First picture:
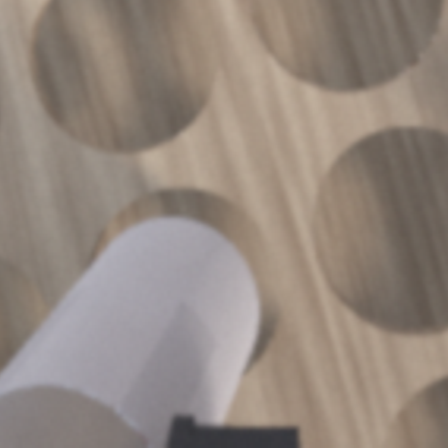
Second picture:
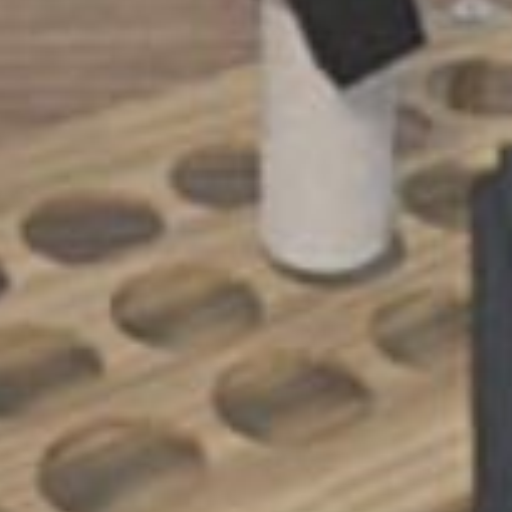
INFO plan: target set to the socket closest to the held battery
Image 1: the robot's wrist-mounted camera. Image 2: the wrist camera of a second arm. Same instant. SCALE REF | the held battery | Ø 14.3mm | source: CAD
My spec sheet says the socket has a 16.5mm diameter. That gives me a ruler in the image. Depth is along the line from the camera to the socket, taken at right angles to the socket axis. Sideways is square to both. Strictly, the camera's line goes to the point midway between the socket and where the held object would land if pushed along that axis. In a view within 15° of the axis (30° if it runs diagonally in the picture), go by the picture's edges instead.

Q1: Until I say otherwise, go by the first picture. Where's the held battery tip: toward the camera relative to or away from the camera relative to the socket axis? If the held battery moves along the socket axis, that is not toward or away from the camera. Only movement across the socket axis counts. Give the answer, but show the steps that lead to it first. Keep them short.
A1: The first picture: tip at (173, 307), socket at (183, 290)
The second picture: tip at (325, 238), socket at (334, 248)
Let g be the gap along the axis, d the offset away from the first picture's camera, and s the offset to the right in the first picture
s ≈ 0.0 mm
In the first picture it looks 1.4 mm out along the axis: 0.39 g + 0.92 d = 1.4
In the second picture it looks 1.1 mm out along the axis: 0.84 g + 0.1 d - 0.54 s = 1.1
Solving: g = 1.2 mm, d = 1.0 mm
=> Away
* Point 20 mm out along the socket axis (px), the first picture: (117, 400)
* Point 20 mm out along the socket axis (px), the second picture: (337, 94)
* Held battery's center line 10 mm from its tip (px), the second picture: (326, 162)
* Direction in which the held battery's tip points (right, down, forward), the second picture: [-0.04, 0.88, 0.46]
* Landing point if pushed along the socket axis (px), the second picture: (325, 247)
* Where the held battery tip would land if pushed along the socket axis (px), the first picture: (176, 301)
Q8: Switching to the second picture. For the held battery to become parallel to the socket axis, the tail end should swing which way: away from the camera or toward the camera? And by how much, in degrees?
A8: 0°
